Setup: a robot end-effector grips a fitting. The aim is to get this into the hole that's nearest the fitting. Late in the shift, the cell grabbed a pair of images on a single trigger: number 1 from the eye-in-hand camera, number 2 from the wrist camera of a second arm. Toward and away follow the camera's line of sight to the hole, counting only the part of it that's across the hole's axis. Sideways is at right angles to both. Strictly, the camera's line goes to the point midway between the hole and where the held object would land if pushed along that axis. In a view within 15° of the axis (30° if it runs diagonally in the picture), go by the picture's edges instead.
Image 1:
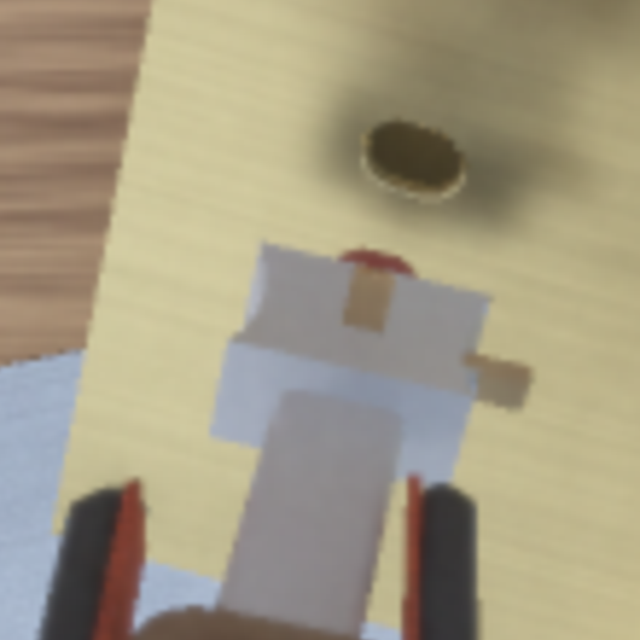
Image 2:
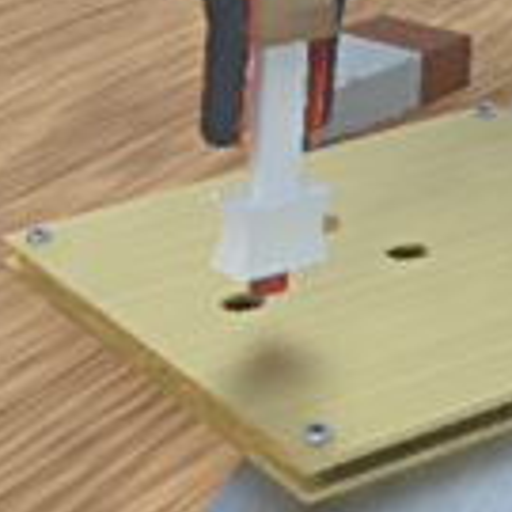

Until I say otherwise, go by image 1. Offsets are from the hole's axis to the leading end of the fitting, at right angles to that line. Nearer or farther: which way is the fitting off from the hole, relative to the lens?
Farther
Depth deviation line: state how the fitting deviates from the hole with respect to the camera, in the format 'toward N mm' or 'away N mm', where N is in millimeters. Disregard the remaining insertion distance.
away 8 mm
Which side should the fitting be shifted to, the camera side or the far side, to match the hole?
The camera side, 8 mm.
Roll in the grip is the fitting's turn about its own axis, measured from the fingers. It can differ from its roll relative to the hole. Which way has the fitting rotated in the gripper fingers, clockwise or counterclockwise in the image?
Clockwise
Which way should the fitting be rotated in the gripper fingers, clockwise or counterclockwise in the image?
Counterclockwise
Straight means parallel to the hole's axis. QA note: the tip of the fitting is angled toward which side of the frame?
Left
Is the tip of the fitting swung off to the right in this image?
No.
